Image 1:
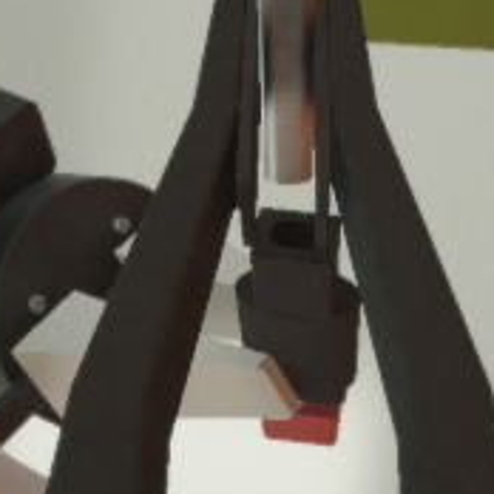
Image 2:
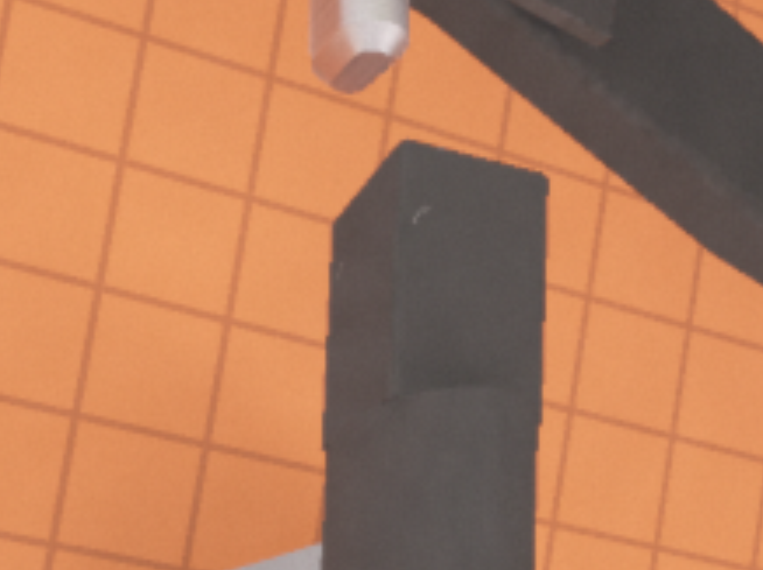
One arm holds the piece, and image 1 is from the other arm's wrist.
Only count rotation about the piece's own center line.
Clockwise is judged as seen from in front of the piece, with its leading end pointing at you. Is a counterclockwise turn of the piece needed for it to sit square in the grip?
No
